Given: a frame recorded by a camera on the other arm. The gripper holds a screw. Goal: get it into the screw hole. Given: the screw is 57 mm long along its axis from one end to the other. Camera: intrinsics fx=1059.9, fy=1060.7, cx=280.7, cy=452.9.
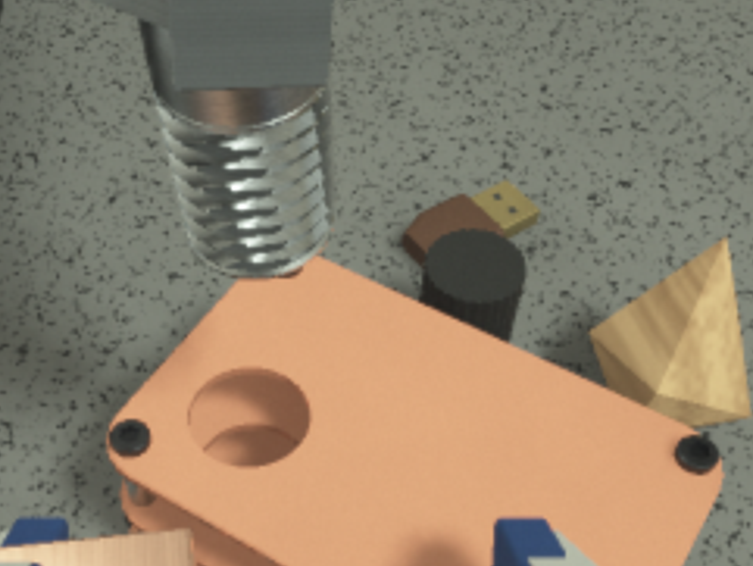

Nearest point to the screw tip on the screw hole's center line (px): [236, 205]
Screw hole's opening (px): [249, 415]
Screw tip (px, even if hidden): [259, 222]
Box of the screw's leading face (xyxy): [188, 168, 329, 279]
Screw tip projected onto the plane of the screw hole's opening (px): [266, 430]
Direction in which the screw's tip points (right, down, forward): [0.06, 0.47, 0.88]
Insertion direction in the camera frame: [0.01, 0.56, 0.83]
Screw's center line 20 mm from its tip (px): [244, 102]

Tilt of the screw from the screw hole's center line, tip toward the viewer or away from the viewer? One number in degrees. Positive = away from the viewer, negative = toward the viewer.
+5.3

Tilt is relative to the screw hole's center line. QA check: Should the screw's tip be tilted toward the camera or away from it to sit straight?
The tip should be tilted 5.3° toward the camera.
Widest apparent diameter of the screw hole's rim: 123 px
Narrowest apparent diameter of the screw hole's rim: 100 px
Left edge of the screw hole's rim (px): [187, 418]
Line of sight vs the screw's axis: 40.8°

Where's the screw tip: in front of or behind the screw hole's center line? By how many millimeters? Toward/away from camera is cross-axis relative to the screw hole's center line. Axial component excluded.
In front, 3 mm

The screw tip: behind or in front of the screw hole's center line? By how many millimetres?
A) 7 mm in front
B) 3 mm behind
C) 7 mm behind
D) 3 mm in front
D
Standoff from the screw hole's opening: 46 mm
